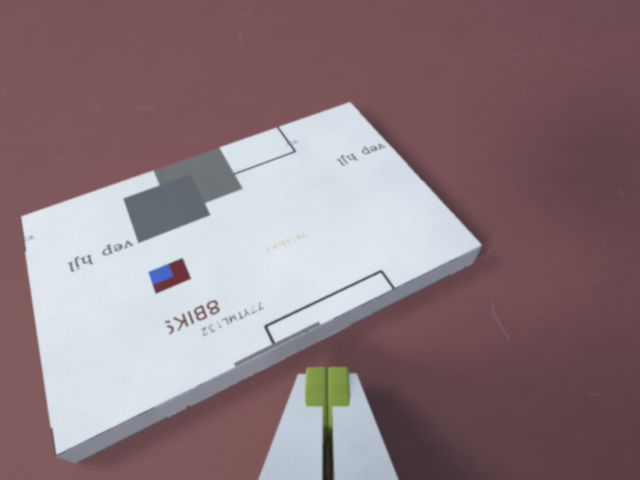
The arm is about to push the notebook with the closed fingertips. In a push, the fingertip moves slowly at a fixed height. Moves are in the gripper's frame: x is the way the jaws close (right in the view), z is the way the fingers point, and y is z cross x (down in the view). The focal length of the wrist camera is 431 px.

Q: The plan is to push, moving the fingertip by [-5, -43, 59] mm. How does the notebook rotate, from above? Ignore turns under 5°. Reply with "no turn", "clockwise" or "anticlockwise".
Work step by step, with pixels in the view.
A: The push goes from [327, 391] to [312, 202].
In the view, it goes mostly up.
The center of mass is at [245, 240].
The push's line passes right of the center of mass.
Pushing up, right of the center of mass, turns it counterclockwise.
Answer: anticlockwise

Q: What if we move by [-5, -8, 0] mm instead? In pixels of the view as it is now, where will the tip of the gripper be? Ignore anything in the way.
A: [311, 366]
